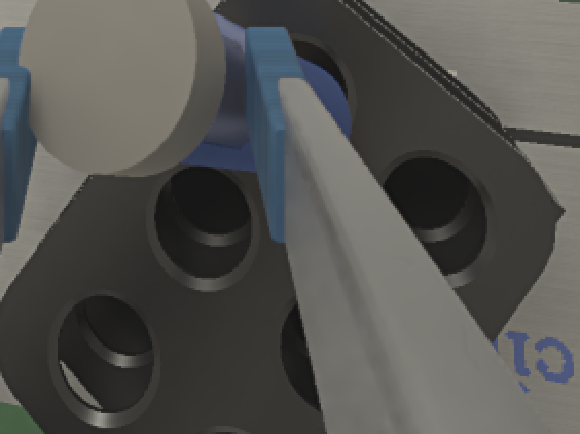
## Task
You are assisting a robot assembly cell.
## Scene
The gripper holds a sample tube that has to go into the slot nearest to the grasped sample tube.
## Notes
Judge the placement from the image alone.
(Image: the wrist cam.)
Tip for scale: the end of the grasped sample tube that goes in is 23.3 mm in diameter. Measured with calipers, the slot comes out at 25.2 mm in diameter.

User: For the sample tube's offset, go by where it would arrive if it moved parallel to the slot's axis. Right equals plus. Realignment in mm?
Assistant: -1.1 mm
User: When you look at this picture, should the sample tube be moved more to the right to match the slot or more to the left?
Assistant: left
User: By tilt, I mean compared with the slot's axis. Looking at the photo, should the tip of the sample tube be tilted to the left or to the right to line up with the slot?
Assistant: To the left.
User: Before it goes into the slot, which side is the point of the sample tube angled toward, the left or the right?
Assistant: It's angled toward the right.
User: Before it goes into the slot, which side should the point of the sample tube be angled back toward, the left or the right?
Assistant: It should be angled back toward the left.
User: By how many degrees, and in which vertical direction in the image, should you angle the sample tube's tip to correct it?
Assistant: 19° up
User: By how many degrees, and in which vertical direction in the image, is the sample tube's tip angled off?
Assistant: 19° down
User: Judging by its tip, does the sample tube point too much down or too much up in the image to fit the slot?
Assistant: down
